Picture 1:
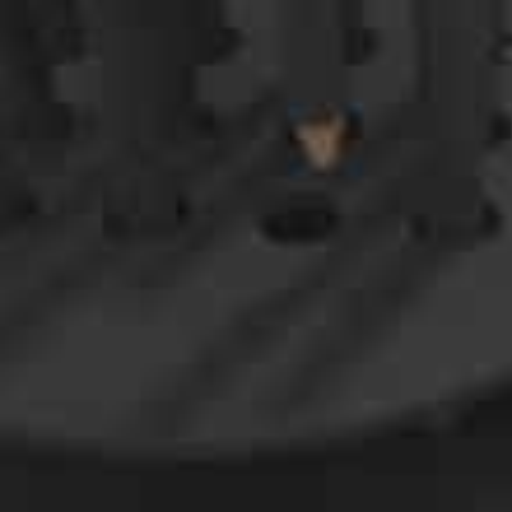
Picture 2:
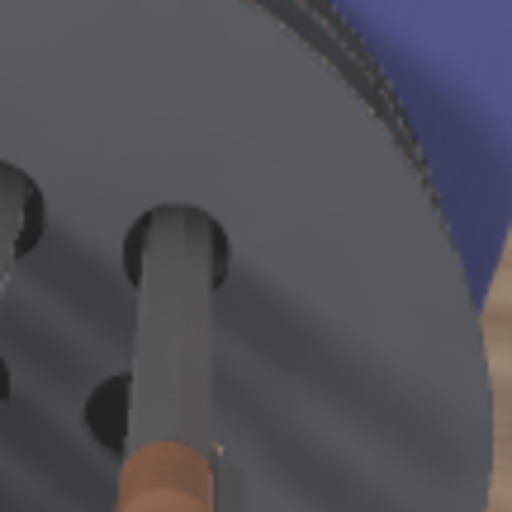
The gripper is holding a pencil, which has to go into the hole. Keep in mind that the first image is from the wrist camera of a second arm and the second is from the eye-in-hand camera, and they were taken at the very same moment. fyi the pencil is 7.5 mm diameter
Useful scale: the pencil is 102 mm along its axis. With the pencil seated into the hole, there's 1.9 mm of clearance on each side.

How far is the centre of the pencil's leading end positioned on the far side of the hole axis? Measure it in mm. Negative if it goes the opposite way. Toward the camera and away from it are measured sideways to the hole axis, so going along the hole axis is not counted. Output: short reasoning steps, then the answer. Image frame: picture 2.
Picture 2: leading end at (207, 438), hole at (134, 420)
Picture 1: leading end at (324, 179), hole at (300, 217)
Let g be the gap along the axis, d the offset away from picture 2's camera, and s the offset to the right in picture 2
s ≈ 7.8 mm
In picture 2 it looks 1.3 mm out along the axis: 0.42 g + 0.91 d - 0.04 s = 1.3
In picture 1 it looks 4.2 mm out along the axis: 0.8 g + 0.01 d - 0.61 s = 4.2
Solving: g = 11.2 mm, d = -3.4 mm
Answer: -3.4
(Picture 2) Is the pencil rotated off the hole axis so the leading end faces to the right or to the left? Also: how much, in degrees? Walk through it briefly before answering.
Leading end at (207, 438)
10 mm back along its center line: (207, 481)
If it were straight, that would be at (207, 481)
The difference has a component of 0.0 px to the left
At about 10.13 px/mm, that's 0.0 / 10.13 = 0.0 mm
Its tail end leans asin(0.0 / 10) = 0° that way
Answer: 0°
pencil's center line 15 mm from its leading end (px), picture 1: (313, 74)
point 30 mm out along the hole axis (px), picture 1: (278, 14)
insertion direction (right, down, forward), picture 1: [0.02, 0.76, 0.65]
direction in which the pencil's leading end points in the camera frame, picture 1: [0.02, 0.76, 0.65]
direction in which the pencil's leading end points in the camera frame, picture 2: [0.00, -0.49, 0.87]
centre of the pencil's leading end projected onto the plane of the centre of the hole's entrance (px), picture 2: (207, 394)
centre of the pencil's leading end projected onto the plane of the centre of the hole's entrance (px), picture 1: (331, 252)
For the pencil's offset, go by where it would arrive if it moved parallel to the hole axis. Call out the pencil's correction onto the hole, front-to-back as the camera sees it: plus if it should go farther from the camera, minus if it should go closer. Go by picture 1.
+7.8 mm
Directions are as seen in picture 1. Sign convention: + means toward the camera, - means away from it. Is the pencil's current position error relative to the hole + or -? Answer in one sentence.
The error is +.
